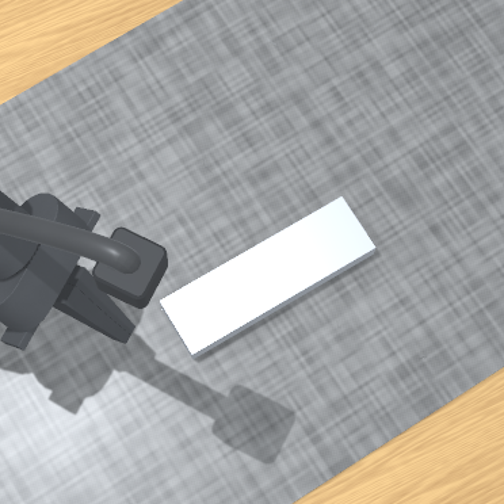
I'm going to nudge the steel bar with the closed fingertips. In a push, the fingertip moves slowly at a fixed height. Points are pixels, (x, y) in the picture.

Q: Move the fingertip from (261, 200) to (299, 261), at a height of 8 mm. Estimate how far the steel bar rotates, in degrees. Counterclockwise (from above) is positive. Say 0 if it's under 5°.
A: -21
